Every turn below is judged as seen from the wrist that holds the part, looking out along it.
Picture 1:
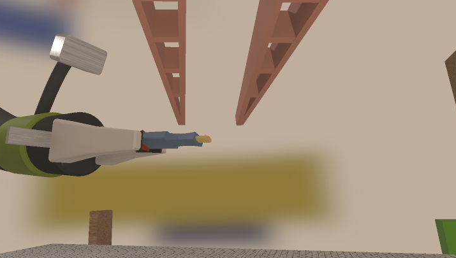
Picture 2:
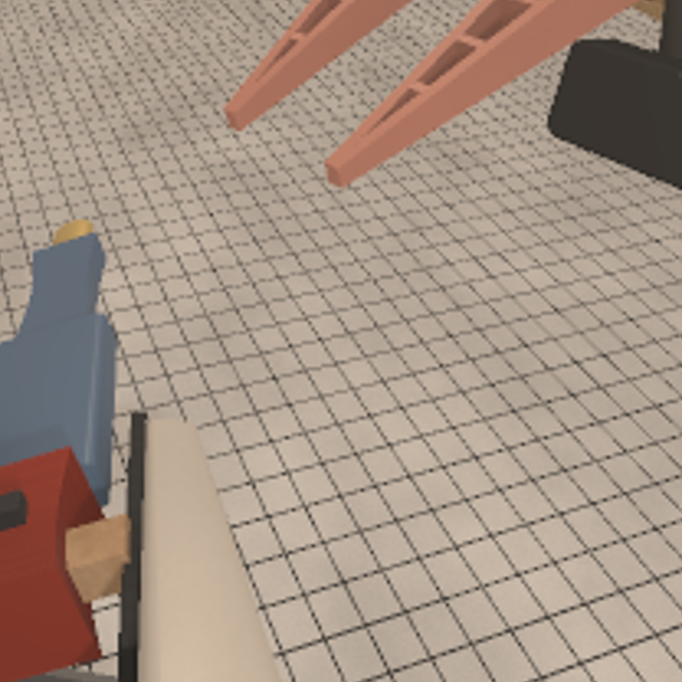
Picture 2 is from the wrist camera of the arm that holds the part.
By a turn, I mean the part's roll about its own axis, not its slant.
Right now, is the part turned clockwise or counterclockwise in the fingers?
Counterclockwise
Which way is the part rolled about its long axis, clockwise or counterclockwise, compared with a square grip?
Counterclockwise
